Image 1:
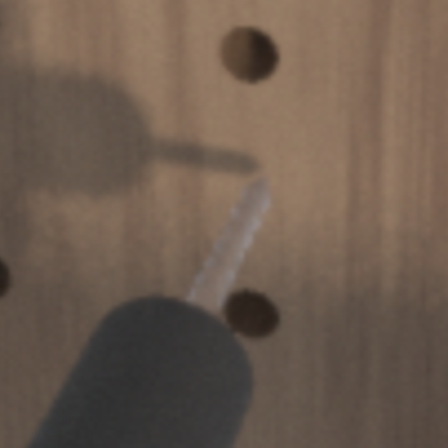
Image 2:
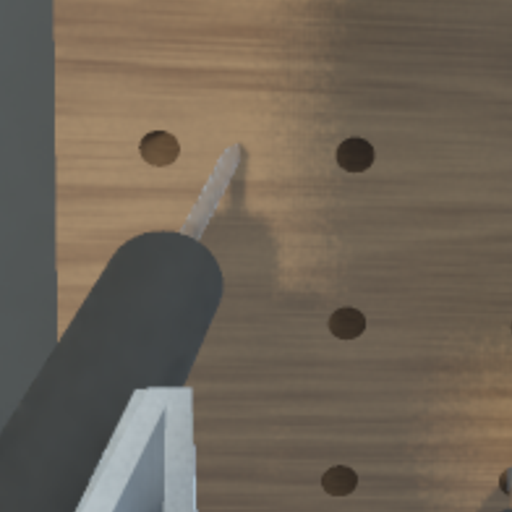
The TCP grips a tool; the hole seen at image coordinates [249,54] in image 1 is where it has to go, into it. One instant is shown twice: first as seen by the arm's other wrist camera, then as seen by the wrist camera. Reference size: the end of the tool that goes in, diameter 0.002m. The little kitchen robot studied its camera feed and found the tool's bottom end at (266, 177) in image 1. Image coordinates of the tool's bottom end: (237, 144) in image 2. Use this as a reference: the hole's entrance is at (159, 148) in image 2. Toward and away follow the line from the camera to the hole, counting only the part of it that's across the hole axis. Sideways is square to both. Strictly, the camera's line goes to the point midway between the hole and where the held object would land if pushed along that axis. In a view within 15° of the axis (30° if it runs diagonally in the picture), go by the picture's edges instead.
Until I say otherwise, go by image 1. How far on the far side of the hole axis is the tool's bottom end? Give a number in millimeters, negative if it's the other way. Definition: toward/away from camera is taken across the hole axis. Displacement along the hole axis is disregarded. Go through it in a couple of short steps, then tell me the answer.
Image 1: tip at (266, 177), hole at (249, 54)
Image 2: tip at (237, 144), hole at (159, 148)
Let g be the gap along the axis, d the offset away from image 1's camera, and s the offset to the right in image 1
s ≈ 5.1 mm
In image 1 it looks 6.7 mm out along the axis: 0.46 g + 0.89 d - 0.04 s = 6.7
In image 2 it looks 7.0 mm across the axis (right is positive): 1.0 d = 7.0
Solving: g = 1.5 mm, d = 7.0 mm
Answer: 7.0

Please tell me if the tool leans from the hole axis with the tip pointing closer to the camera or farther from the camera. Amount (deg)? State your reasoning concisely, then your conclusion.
If it were straight, the tool would be seen about 30° from end-on
It's seen about 28° from end-on
Its rear end leans 30 - 28 = 2° closer to the camera, so its tip points farther from the camera
Answer: farther, 2 degrees

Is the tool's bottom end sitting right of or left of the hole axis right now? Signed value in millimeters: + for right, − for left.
5.1
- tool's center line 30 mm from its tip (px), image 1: (159, 393)
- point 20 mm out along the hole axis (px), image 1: (171, 183)
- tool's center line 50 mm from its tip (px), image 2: (66, 469)
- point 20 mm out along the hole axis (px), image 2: (104, 247)
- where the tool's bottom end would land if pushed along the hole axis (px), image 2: (240, 137)
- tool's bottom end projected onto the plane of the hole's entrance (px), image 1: (270, 167)

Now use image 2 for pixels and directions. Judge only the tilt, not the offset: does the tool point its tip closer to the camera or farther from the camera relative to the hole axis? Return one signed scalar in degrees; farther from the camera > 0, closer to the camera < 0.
0

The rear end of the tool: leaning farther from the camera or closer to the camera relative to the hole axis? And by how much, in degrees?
0 degrees
